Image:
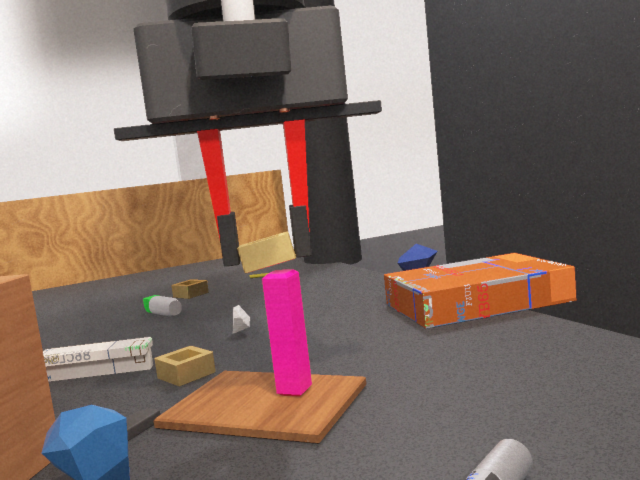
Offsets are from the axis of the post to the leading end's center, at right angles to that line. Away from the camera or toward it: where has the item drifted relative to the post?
Away from it

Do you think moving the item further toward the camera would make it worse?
No

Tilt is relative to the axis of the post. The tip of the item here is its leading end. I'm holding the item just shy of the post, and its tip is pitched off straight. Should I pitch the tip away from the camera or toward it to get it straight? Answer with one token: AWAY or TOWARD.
AWAY

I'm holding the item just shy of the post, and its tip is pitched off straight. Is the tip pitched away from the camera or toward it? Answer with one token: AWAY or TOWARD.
TOWARD

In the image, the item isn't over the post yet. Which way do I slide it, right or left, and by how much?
Right, 4 mm

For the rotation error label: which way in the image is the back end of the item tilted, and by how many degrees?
Left, 9°
